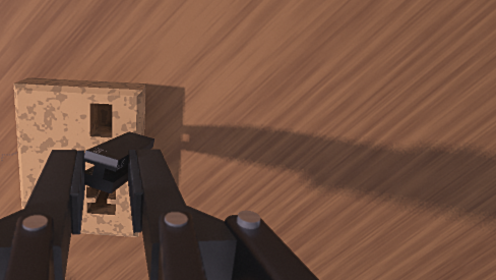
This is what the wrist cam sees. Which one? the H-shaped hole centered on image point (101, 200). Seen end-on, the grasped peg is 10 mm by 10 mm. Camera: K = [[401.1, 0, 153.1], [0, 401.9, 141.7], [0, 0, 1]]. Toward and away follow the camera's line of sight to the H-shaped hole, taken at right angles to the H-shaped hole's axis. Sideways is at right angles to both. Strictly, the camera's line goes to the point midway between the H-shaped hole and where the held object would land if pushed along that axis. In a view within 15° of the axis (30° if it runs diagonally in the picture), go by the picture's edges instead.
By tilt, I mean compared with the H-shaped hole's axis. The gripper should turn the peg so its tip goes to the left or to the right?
So the tip goes to the left.
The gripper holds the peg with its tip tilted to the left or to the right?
The tip is tilted to the right.
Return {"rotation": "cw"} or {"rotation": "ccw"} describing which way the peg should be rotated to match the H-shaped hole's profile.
{"rotation": "ccw"}
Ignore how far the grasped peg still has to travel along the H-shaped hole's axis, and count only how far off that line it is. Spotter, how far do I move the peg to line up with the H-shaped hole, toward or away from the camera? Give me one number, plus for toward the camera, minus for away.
-26.7 mm
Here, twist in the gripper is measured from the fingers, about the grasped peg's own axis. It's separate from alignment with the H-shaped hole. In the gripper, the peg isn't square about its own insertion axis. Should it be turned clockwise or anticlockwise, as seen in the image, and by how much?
anticlockwise, 12°
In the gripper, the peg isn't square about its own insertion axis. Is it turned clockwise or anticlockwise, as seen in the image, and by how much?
clockwise, 12°
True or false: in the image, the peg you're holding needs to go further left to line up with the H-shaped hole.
True
